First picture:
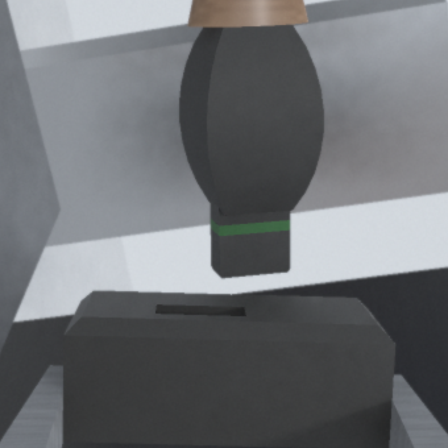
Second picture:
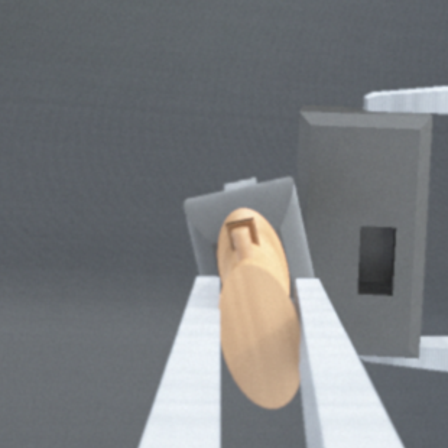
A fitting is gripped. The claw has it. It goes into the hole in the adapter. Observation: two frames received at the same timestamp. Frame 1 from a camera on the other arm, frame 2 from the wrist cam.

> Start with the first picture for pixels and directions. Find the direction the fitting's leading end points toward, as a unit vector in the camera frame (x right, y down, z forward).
[0.02, 0.96, 0.29]

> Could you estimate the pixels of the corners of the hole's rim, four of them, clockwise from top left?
x=156, y=304, x=244, y=307, x=246, y=316, x=155, y=313

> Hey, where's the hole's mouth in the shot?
x=200, y=310

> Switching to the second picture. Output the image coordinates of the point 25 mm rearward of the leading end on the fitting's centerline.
x=251, y=249

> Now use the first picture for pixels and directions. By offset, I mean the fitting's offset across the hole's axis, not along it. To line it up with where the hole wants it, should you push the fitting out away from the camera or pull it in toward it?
Pull in

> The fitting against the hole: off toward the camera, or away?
away

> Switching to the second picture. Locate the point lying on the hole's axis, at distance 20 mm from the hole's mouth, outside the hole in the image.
x=378, y=287

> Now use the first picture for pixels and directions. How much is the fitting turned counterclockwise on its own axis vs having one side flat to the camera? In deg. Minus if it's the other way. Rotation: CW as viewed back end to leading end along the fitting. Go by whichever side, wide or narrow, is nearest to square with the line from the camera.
17

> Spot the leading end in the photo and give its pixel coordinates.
x=250, y=271

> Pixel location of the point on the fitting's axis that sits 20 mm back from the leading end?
x=249, y=141

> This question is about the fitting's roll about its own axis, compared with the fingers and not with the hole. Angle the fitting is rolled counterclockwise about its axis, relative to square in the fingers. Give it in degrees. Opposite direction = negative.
14

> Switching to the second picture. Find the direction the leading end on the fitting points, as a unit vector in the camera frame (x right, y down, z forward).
[-0.03, -0.21, 0.98]

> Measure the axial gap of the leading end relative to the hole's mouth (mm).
1.7

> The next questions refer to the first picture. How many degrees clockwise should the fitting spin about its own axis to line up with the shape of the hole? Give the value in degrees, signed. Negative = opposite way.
14

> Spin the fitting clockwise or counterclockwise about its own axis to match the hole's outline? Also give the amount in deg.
14 degrees clockwise

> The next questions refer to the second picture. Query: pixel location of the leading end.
x=247, y=211

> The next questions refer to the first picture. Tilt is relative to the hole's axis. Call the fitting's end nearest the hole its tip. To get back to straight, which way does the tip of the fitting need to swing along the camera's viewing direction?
Toward the camera

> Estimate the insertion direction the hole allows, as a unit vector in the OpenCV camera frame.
[-0.03, 0.98, 0.17]

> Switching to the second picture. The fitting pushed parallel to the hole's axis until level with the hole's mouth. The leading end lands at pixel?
x=248, y=210

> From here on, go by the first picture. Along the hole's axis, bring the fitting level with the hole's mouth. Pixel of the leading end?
x=250, y=282

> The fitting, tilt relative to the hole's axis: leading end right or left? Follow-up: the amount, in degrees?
3 degrees right

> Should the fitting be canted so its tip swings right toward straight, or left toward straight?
Left

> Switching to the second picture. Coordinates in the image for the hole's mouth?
x=376, y=261

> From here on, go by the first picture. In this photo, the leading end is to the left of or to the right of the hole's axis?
right

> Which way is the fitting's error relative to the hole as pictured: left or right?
Right
